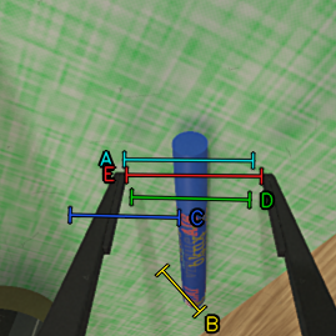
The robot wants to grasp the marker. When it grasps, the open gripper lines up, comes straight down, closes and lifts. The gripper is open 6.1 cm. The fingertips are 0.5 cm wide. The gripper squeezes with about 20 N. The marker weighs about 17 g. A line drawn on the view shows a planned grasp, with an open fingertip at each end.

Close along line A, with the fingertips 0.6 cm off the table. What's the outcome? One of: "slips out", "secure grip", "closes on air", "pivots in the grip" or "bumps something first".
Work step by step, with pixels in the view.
Open fingertips: [124, 159] and [253, 160]
Way in: clear.
The fingers overlap it by 1.0 cm from their tips.
Width at the pads: 1.5 cm
Once gripped, the pads press on it head-on.
Weight: about 17 g
Center of mass: [192, 234], 5.7 cm horizontally from the middle of where it's gripped
The pads can hold that.
Answer: secure grip
